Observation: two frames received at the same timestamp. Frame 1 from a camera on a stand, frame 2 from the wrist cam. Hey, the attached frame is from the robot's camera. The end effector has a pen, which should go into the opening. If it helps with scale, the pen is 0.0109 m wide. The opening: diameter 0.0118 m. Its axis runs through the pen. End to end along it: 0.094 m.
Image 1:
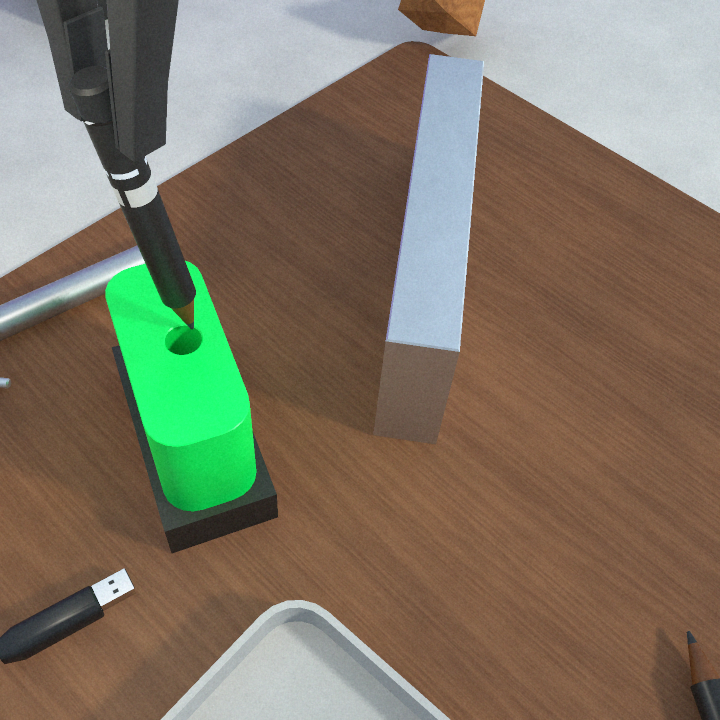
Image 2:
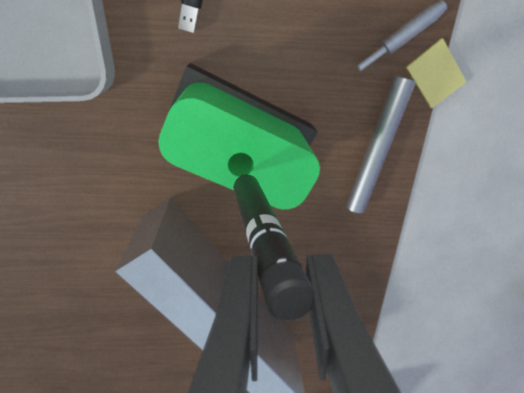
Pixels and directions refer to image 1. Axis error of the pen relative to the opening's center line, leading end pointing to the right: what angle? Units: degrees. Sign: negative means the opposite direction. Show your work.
Leading end at [192, 328]
50 mm back along its center line: [146, 216]
If it were straight, that would be at [172, 215]
The difference has a component of 25.1 px to the left
At about 3.74 px/mm, that's 25.1 / 3.74 = 6.7 mm
Its rear end leans asin(6.7 / 50) = 8° that way, so its leading end points to the right
So: 8

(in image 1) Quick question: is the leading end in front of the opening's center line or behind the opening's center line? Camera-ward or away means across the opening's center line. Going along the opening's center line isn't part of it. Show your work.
Image 1: leading end at [192, 328], opening at [183, 339]
Image 2: leading end at [241, 175], opening at [240, 165]
Let g be the gap along the axis, d the offset away from image 1's camera, and s the offset to the right in image 1
s ≈ 3.5 mm
In image 1 it looks 3.0 mm out along the axis: 0.62 g + 0.79 d - 0.01 s = 3.0
In image 2 it looks 0.1 mm across the axis (right is positive): 0.82 d - 0.57 s = 0.1
Solving: g = 1.6 mm, d = 2.6 mm
So: Behind

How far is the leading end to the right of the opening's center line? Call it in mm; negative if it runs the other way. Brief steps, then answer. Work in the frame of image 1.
Leading end at [192, 328], opening at [183, 339]
Gap along the axis ≈ 1.6 mm
Pushed straight in, it lands at [192, 331]
Its miss has a component of 10.9 px to the right
Scale that way ≈ 3.16 px/mm
Offset = 10.9 / 3.16 = 3.4 mm
So: 3.4
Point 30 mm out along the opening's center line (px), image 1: [171, 277]
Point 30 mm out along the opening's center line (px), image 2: [242, 193]
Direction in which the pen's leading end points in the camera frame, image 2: [-0.17, -0.35, 0.92]
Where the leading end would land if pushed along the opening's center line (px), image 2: [241, 173]

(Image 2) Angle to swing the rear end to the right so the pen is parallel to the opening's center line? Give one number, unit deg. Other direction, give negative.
-6
